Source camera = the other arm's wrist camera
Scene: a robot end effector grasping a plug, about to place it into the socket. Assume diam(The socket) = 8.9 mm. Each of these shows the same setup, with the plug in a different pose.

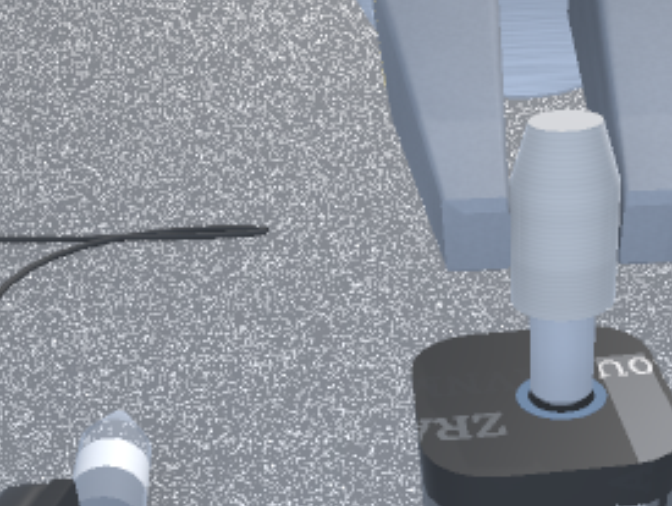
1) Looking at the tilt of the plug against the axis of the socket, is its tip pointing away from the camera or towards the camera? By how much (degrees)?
0°

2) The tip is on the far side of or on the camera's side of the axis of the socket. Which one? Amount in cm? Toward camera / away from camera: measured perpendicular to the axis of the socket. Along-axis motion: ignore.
0.00 cm

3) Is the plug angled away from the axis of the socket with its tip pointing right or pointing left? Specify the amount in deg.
0°

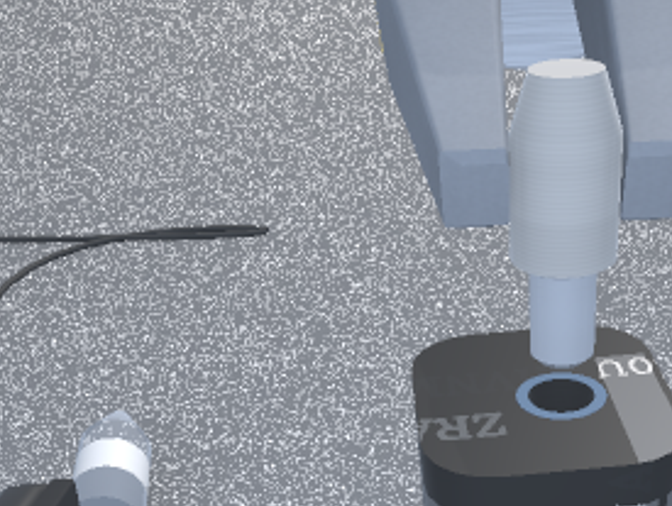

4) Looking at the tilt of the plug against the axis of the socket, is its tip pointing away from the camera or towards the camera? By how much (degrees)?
0°

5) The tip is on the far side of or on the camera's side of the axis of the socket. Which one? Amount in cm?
0.00 cm

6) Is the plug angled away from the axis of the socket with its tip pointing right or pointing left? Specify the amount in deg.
0°

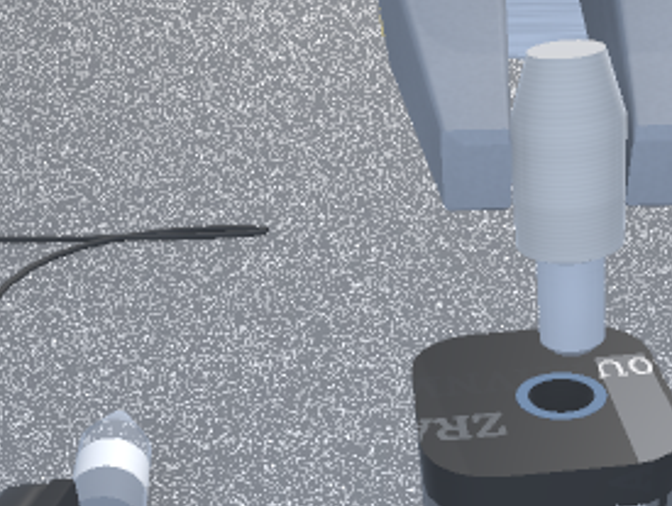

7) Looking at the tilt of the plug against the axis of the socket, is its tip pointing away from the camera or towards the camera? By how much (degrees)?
0°

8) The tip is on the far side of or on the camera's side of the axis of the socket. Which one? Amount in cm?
0.02 cm to the camera's side

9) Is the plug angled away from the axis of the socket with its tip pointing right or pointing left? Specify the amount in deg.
2° right

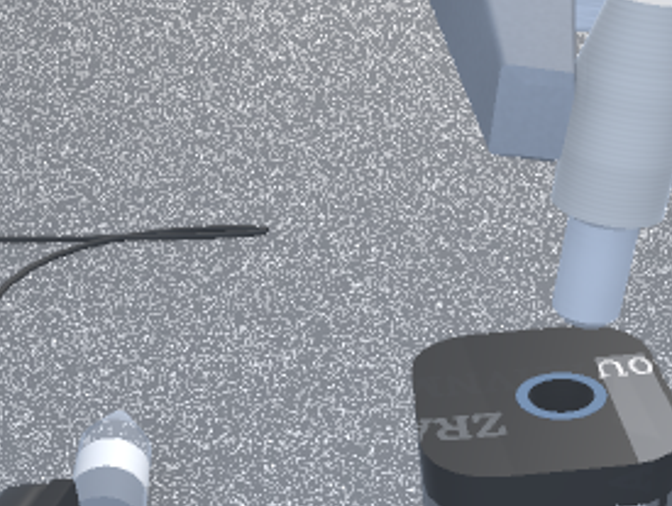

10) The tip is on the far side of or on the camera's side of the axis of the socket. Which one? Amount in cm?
0.38 cm to the camera's side

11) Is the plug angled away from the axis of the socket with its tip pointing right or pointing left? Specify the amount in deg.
9° left

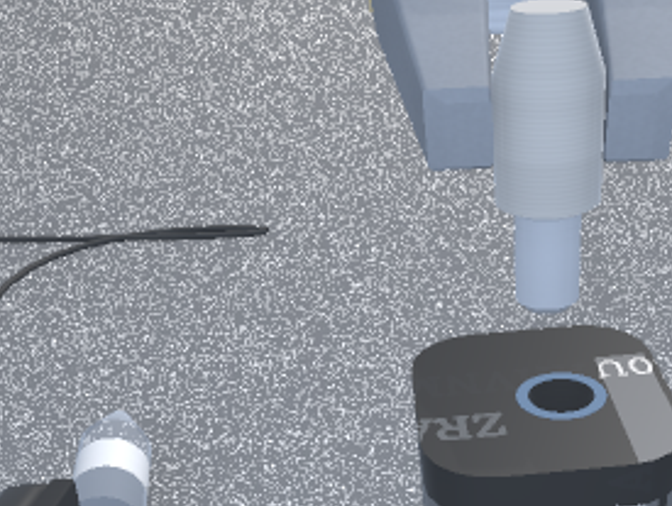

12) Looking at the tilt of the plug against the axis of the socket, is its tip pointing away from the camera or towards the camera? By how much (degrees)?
0°

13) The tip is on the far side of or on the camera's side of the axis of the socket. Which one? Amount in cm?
0.47 cm to the far side

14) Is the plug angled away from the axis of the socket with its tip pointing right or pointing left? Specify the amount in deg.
0°

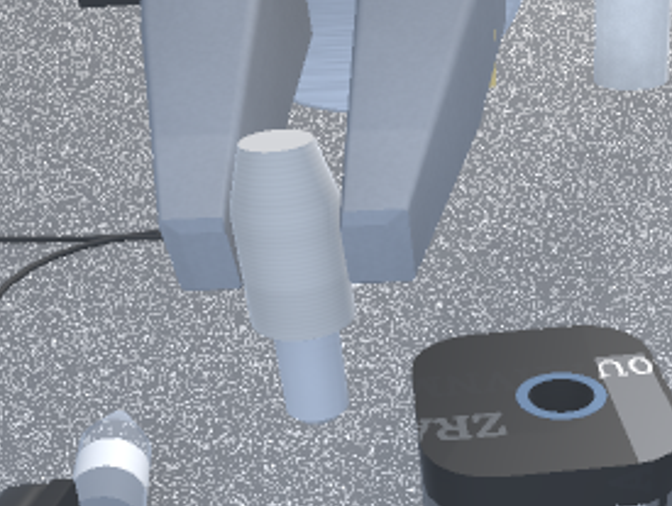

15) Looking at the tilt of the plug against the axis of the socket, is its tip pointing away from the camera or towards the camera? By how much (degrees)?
0°

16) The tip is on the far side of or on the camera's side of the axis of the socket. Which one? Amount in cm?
0.04 cm to the camera's side

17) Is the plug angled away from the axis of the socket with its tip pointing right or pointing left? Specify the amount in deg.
0°

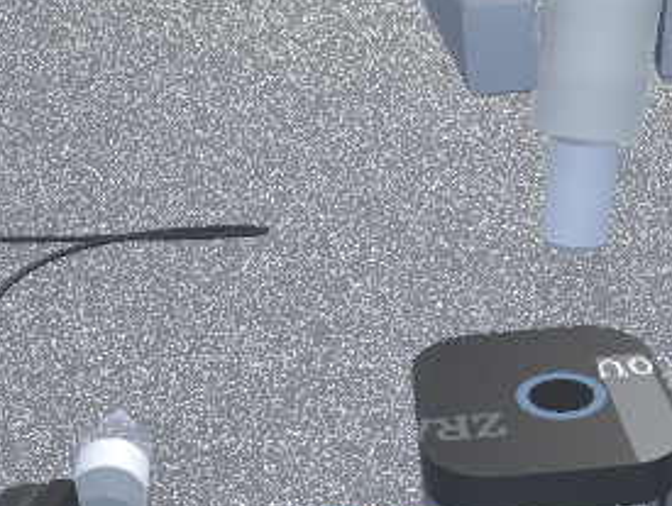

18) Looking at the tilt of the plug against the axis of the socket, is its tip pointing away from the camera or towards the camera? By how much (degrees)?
6° towards

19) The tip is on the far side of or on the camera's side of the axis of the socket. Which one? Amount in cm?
0.31 cm to the far side

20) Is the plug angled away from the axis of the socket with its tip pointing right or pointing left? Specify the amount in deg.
6° left

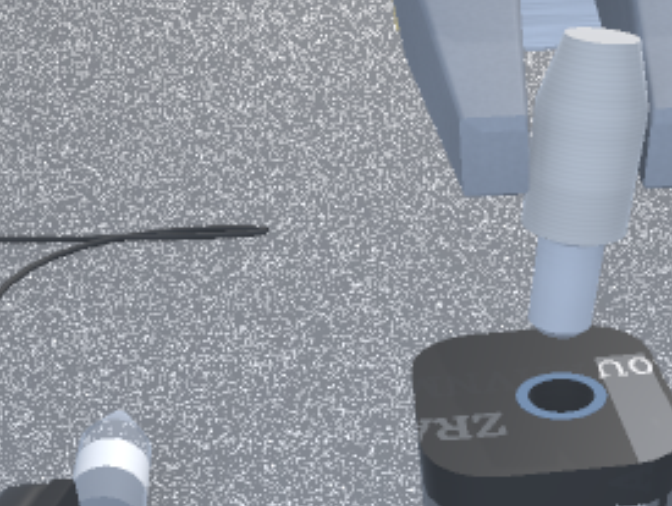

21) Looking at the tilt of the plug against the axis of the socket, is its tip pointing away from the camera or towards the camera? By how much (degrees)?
1° towards

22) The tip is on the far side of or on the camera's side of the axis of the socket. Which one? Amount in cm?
0.34 cm to the far side

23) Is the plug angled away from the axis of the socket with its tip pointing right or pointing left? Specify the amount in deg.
7° left
